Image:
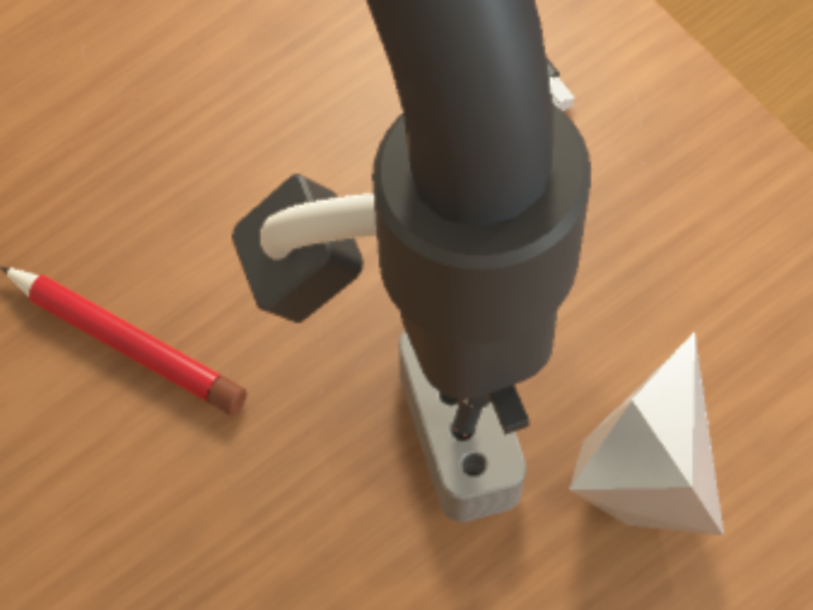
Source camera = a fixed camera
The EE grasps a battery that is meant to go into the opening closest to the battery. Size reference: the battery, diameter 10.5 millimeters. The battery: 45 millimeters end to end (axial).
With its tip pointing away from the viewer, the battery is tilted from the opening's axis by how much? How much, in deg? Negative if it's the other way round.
+1.4

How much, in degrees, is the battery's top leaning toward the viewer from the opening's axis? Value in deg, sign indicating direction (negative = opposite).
+1.4

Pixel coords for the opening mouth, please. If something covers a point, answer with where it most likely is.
x=462, y=428

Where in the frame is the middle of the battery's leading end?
x=464, y=424

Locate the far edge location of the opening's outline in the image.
x=463, y=417

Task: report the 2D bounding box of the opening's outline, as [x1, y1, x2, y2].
[449, 417, 475, 440]

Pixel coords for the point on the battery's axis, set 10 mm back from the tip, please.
x=467, y=414

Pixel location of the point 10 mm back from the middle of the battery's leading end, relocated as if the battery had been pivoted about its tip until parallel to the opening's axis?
x=465, y=413

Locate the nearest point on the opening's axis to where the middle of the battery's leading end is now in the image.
x=462, y=423

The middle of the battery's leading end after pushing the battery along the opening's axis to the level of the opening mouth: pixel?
x=464, y=429
